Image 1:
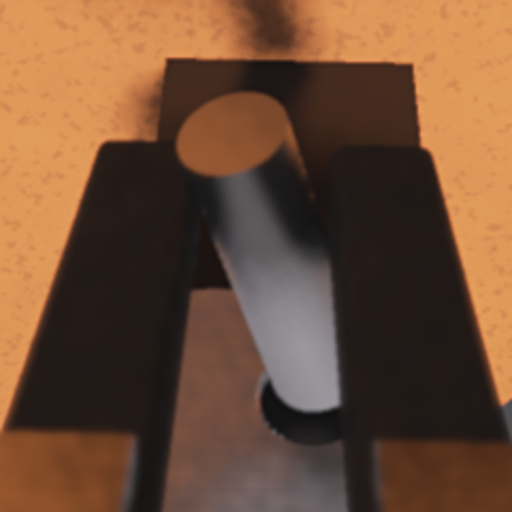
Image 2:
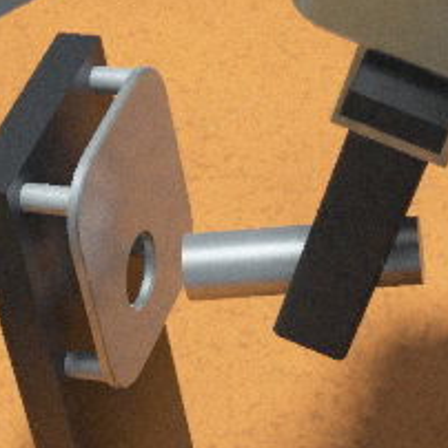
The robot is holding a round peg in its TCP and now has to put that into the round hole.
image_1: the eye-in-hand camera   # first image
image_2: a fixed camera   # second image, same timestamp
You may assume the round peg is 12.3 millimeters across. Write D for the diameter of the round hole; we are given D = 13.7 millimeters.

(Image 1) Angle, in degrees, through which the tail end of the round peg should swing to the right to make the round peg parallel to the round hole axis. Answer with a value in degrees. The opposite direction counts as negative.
15
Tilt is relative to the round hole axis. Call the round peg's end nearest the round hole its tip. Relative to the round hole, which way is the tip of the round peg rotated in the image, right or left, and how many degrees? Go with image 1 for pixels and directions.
Right, 15 degrees
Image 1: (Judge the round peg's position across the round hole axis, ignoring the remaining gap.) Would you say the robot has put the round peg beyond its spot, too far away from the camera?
No
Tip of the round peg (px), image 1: [319, 368]
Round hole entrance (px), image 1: [311, 396]
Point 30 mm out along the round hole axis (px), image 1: [319, 242]
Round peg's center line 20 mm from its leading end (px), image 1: [281, 265]
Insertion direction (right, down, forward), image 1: [-0.01, 0.80, 0.60]
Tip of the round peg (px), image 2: [187, 267]
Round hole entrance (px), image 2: [141, 270]
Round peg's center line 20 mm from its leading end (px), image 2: [298, 259]
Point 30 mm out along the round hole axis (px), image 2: [297, 288]
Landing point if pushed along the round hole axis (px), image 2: [137, 261]
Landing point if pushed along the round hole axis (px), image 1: [317, 414]
